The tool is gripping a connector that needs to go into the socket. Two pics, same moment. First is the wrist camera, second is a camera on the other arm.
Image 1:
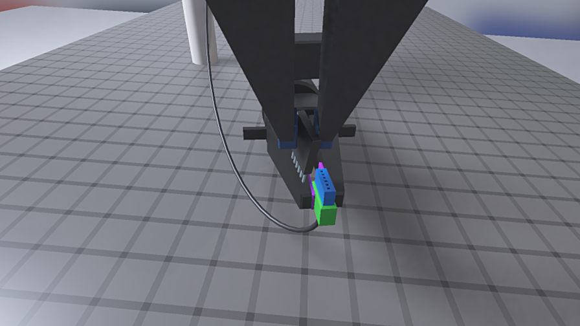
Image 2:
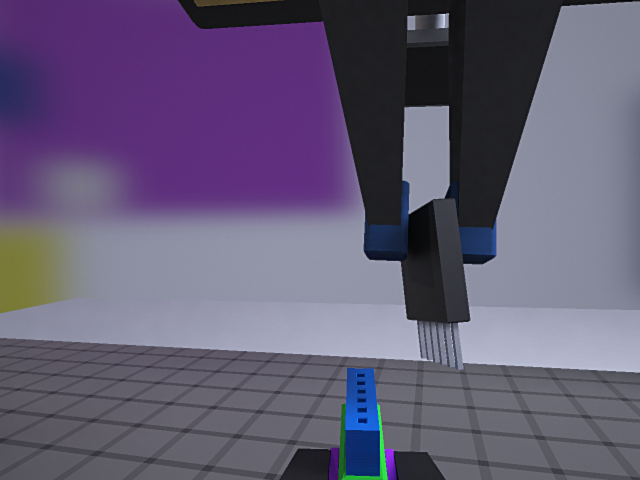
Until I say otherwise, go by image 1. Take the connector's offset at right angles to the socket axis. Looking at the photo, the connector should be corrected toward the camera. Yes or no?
No
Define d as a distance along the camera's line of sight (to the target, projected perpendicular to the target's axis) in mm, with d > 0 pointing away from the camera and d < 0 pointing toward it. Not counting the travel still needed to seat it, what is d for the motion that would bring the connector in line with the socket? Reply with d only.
3.6
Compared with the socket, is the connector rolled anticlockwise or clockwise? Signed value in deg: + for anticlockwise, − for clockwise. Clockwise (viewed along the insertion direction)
14
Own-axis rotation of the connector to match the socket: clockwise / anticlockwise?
clockwise
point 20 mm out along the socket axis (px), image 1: (328, 148)
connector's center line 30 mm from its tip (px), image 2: (423, 220)
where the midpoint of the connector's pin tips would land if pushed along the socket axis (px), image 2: (439, 396)
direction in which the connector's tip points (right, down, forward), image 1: [-0.13, 0.66, 0.74]
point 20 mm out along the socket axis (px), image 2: (360, 305)
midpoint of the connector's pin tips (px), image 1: (297, 169)
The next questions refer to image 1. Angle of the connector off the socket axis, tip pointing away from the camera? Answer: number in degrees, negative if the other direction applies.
17
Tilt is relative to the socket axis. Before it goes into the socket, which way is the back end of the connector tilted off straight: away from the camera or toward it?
The back end is tilted 17° toward the camera.
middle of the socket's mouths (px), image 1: (325, 179)
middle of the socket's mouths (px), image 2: (361, 395)
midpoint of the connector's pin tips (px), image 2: (440, 363)
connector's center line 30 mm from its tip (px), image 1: (307, 128)
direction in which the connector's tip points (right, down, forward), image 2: [0.08, 0.99, -0.14]
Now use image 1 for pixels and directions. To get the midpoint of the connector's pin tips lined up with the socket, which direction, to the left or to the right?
right
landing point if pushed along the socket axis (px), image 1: (297, 180)
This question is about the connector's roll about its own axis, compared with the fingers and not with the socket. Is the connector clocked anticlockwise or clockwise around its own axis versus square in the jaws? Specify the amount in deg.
anticlockwise, 19°
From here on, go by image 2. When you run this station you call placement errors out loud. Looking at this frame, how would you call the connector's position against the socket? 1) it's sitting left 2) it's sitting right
2
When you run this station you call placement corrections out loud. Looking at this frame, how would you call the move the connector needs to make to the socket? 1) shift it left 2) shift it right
1
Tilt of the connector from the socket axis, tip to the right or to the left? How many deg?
right, 7°
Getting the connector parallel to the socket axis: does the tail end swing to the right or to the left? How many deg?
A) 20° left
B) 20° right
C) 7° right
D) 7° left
C
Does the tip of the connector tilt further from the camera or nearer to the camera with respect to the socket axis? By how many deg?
nearer, 18°
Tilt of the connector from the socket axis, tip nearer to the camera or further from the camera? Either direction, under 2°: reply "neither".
nearer
